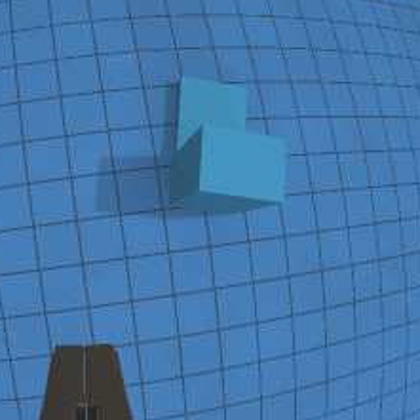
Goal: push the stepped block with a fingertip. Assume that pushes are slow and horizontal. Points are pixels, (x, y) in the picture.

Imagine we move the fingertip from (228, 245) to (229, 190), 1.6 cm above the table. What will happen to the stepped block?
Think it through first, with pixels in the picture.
In the picture, it goes mostly up.
The center of mass is at (219, 163). Projected to the push's height, it's at (212, 167).
The push's line passes right of the center of mass.
Pushing up, right of the center of mass, turns it counterclockwise.
Answer: It slides, and turns counterclockwise by about 15° (seen from above).
